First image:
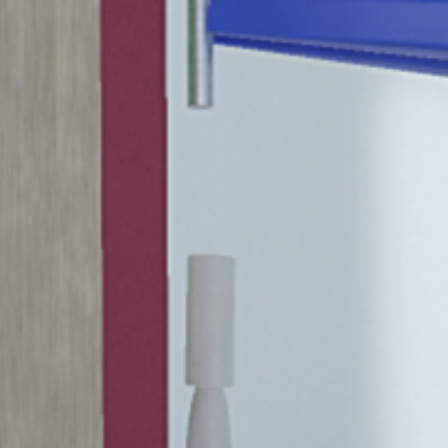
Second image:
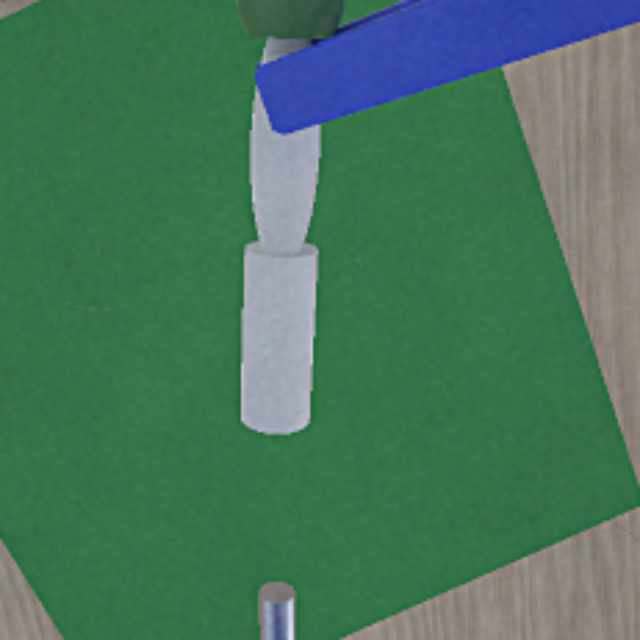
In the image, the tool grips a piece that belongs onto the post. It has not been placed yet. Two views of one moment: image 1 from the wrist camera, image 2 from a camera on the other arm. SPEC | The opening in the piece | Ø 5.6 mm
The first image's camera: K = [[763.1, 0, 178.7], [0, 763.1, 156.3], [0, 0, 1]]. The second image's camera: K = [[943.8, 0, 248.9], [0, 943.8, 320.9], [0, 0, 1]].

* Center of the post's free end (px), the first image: (200, 107)
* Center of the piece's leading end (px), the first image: (211, 255)
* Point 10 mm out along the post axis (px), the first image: (201, 156)
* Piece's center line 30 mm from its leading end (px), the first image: (209, 414)
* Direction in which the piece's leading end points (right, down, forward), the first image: [0.02, -0.99, 0.16]
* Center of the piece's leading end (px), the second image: (274, 420)
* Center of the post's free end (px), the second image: (276, 592)
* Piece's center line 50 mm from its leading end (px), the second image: (289, 44)
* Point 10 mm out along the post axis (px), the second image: (276, 535)
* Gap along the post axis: 30 mm
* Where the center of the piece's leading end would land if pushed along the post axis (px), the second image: (276, 599)
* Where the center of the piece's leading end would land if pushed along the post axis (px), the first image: (209, 107)
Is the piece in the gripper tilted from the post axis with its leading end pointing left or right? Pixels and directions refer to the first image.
Right
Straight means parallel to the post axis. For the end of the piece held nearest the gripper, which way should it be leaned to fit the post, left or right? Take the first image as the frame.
right
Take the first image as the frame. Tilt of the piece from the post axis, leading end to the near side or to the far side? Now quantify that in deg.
Far side, 2.5 degrees
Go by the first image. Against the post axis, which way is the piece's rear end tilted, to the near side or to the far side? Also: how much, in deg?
Near side, 2.5 degrees
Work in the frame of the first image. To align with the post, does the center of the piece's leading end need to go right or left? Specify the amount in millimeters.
Left, 2 mm
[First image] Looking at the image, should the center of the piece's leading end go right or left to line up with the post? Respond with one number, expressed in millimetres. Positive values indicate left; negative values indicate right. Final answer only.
+2
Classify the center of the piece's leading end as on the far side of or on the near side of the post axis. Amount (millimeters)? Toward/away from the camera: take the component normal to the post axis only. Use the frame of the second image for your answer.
Near side, 2 mm
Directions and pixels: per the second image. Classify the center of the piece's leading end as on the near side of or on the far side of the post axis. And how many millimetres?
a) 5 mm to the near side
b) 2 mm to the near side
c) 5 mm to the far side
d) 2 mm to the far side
b
